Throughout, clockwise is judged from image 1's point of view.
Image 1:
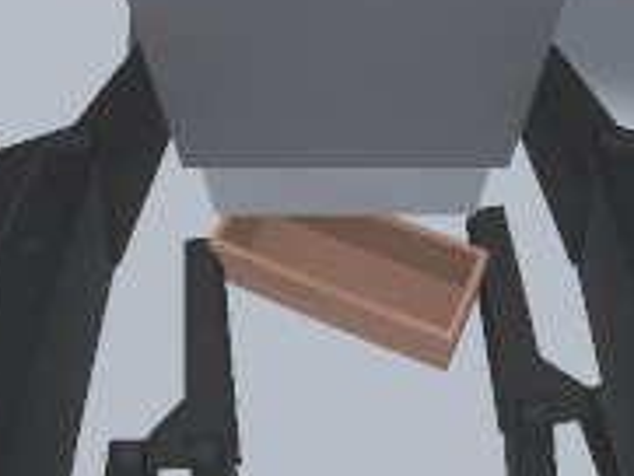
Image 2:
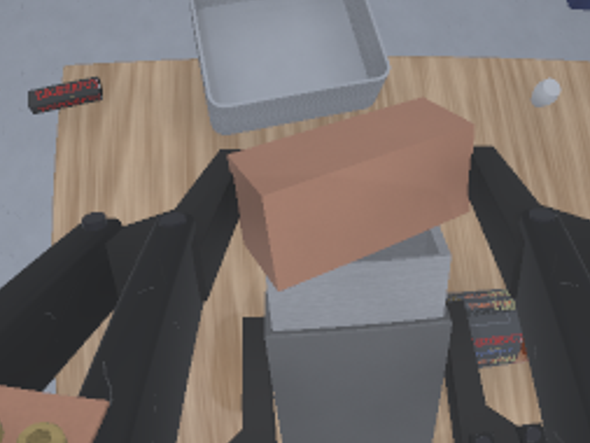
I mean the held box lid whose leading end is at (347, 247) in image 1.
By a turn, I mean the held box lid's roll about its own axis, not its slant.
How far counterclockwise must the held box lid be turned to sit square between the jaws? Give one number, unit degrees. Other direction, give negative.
31
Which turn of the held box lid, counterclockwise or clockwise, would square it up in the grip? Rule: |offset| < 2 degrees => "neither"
Counterclockwise
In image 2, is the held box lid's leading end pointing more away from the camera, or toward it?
Away
